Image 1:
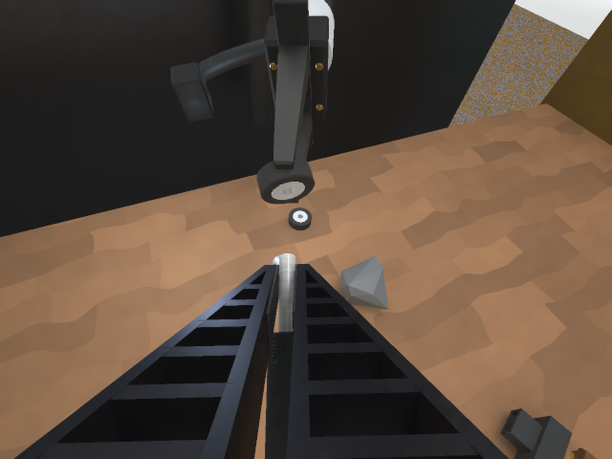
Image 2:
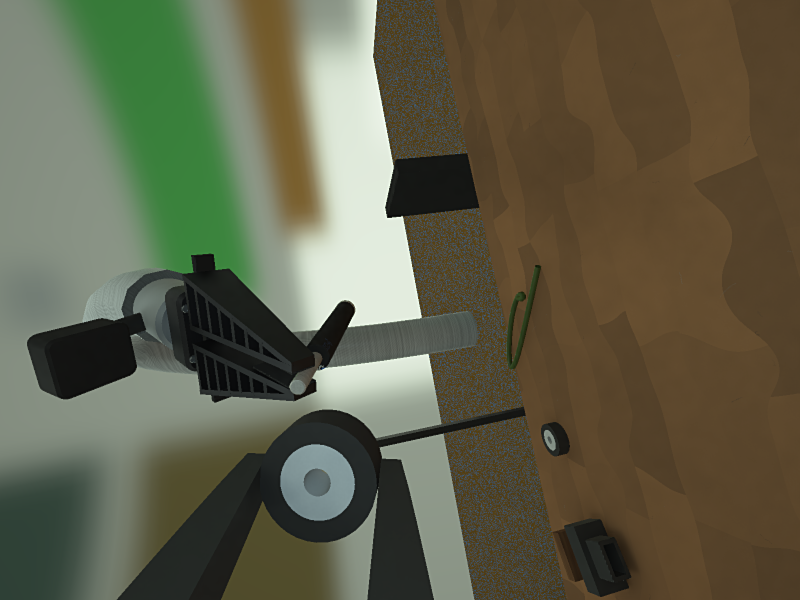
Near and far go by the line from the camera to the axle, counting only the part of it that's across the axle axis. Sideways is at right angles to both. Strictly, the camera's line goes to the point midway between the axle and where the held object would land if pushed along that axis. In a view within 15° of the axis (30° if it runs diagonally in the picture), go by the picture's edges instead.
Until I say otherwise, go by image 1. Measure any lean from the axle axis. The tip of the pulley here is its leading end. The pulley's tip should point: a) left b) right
a
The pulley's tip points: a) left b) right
b
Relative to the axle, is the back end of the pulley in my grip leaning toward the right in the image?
No
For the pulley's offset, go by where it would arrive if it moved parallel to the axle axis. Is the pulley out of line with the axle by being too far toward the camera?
No
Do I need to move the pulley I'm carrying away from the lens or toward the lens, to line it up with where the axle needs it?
I need to move it toward the lens.
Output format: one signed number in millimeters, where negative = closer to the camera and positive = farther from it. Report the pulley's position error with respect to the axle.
24.8
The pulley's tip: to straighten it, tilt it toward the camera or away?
Toward, by 3°.
